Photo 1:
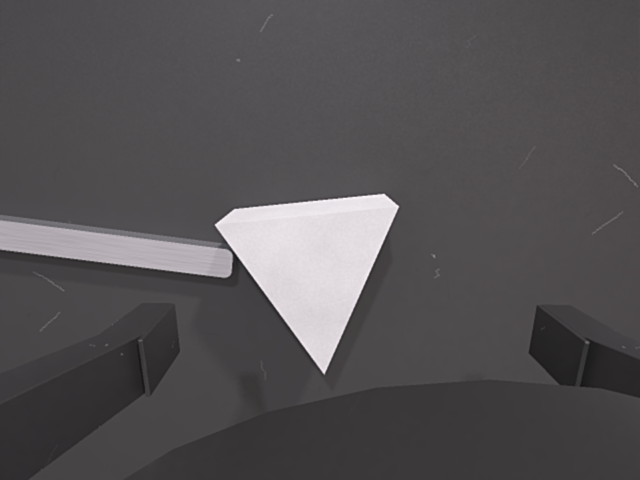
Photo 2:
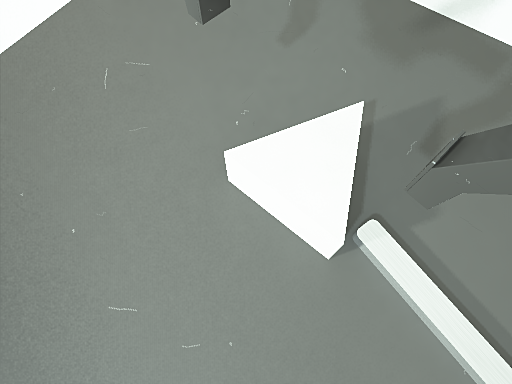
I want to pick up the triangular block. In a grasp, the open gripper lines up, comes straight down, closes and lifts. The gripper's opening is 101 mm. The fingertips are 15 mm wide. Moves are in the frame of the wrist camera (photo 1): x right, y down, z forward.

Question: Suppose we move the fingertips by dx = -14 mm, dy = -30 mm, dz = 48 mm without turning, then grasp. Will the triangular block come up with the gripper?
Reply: Yes

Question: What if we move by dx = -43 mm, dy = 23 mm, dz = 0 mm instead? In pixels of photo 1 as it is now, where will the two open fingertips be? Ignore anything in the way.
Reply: (26, 409) and (380, 411)

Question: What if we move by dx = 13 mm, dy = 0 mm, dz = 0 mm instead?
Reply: (223, 327) and (577, 329)

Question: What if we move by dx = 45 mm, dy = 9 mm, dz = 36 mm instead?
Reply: (332, 329) and (596, 331)

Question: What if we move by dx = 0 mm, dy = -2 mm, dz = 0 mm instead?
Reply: (177, 320) and (532, 321)
